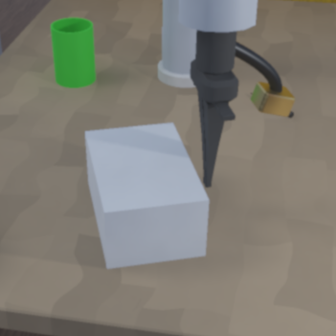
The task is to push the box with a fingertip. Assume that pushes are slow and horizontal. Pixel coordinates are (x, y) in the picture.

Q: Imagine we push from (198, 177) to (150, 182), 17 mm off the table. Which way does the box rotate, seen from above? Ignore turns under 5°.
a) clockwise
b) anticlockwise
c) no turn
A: b
